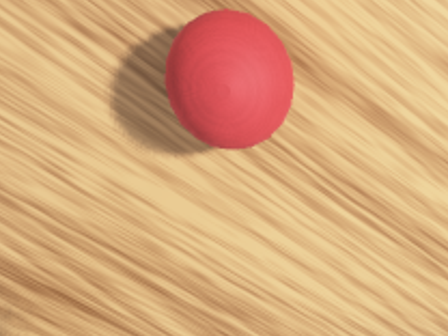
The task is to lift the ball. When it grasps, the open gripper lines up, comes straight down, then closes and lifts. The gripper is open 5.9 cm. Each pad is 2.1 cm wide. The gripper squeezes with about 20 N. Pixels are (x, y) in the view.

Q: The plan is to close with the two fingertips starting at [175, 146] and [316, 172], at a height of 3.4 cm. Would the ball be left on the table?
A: Yes.
